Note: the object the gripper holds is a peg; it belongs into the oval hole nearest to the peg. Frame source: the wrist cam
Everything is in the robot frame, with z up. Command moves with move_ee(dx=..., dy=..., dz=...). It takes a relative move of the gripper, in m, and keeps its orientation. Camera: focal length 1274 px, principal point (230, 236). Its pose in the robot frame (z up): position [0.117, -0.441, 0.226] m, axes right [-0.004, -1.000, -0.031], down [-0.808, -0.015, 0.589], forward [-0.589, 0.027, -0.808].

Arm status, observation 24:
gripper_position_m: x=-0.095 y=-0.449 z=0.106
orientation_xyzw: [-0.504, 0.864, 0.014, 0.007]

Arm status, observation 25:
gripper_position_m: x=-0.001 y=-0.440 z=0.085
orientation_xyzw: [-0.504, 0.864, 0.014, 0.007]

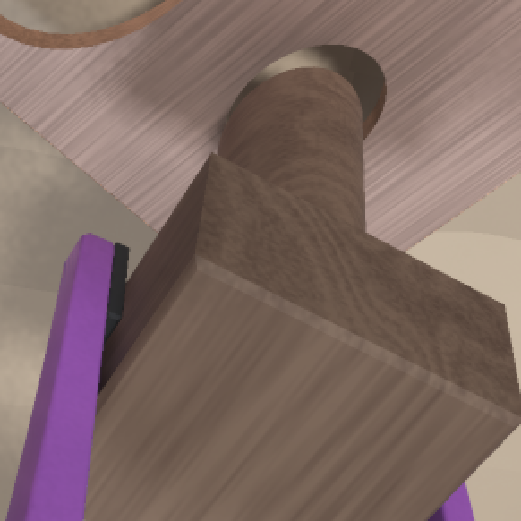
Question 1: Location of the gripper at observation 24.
x=-0.095 y=-0.449 z=0.106
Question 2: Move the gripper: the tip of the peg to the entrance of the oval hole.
move_ee(dx=0.002, dy=-0.003, dz=-0.006)
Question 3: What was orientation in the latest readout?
[-0.504, 0.864, 0.014, 0.007]
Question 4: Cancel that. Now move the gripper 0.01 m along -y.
move_ee(dx=0.000, dy=-0.010, dz=0.000)
